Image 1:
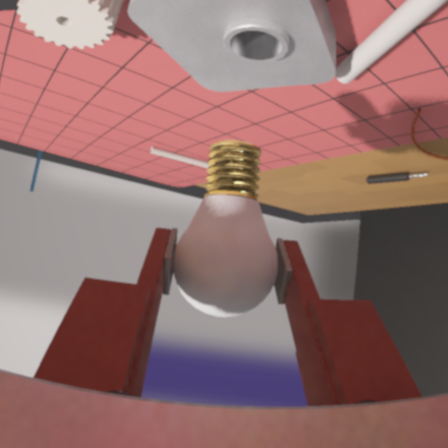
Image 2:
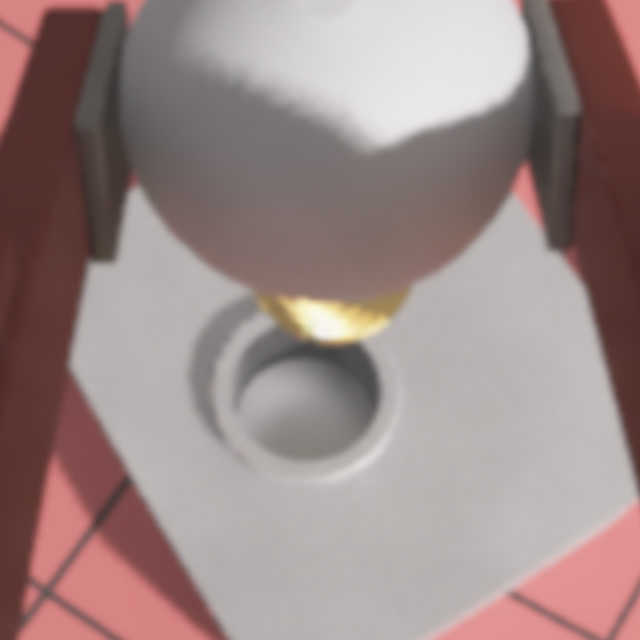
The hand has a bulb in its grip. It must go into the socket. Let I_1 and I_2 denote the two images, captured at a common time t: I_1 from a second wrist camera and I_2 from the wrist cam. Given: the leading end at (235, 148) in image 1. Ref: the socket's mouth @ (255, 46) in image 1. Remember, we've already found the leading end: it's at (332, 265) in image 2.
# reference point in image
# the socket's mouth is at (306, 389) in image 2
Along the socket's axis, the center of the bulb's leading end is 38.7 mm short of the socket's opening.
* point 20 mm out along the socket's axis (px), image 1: (249, 94)
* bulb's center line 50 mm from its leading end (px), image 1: (221, 309)
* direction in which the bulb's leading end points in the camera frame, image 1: [0.09, -0.98, 0.19]
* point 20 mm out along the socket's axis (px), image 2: (307, 341)
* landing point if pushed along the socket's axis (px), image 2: (324, 374)
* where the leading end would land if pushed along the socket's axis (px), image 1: (248, 47)
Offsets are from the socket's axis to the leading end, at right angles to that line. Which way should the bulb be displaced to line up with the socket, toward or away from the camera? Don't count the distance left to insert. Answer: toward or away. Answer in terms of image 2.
toward
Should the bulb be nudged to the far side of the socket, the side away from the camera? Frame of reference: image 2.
No
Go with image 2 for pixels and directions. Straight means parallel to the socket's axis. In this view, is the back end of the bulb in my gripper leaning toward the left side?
Yes
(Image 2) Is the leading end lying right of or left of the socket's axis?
right
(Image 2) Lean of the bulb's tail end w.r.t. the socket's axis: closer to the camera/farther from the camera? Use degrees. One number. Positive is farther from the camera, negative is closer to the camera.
0
